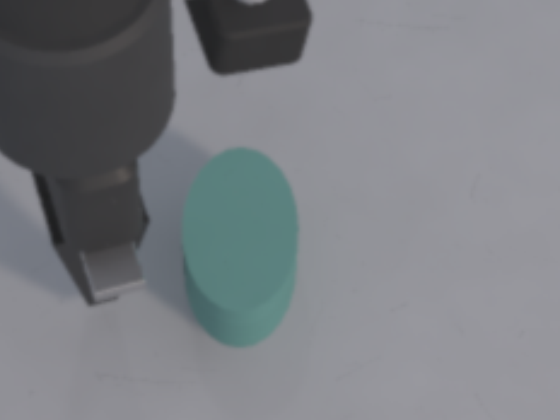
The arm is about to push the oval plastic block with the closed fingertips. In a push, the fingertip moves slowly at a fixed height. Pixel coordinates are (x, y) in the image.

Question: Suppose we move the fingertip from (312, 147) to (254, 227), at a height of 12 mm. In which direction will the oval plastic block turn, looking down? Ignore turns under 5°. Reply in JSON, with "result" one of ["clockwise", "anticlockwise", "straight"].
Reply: {"result": "straight"}
